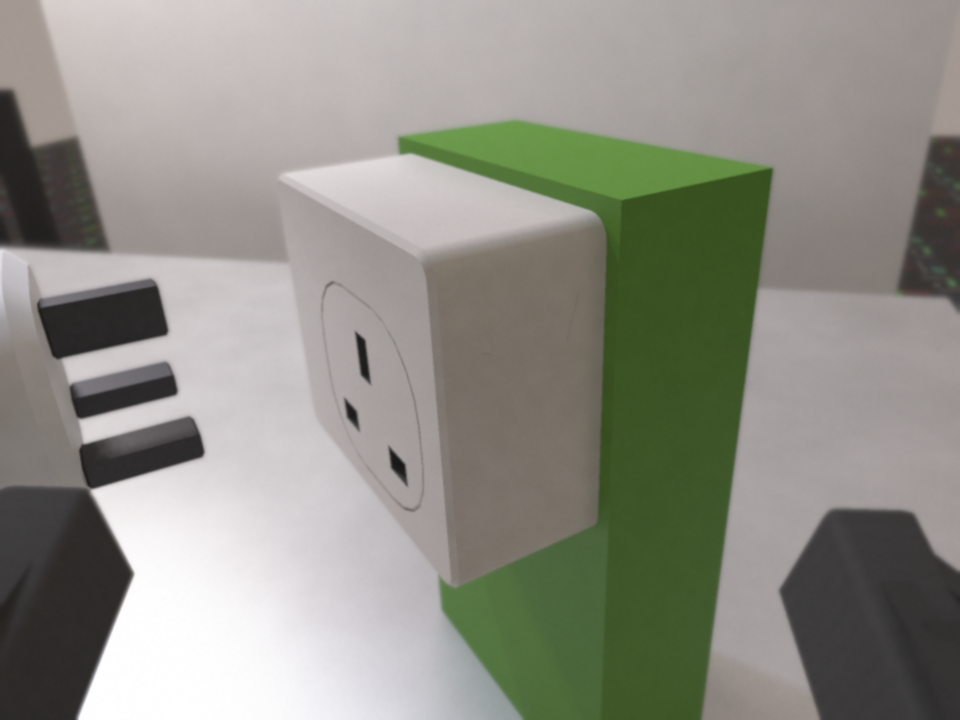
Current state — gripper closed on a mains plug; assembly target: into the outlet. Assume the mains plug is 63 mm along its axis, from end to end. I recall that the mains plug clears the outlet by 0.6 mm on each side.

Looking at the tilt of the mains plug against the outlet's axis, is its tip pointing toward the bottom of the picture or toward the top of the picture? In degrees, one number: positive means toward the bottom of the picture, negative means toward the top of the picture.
1

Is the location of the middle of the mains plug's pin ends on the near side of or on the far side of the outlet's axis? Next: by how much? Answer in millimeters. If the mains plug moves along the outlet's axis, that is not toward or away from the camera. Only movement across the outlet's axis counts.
7.7 mm to the near side

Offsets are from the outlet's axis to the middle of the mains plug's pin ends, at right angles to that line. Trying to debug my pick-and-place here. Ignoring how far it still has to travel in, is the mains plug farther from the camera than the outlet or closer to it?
Closer

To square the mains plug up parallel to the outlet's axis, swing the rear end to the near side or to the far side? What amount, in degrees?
0°

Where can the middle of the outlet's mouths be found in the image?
(367, 394)

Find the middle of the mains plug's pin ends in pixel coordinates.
(173, 351)

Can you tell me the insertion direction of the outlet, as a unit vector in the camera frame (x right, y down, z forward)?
[0.86, -0.26, 0.43]

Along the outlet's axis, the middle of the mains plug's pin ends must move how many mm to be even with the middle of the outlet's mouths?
30.4 mm

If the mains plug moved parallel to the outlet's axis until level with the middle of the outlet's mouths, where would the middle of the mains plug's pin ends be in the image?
(356, 306)

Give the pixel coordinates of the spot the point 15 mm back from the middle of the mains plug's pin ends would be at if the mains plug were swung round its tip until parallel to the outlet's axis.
(66, 377)

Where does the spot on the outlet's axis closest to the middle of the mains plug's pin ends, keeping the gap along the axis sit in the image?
(197, 446)
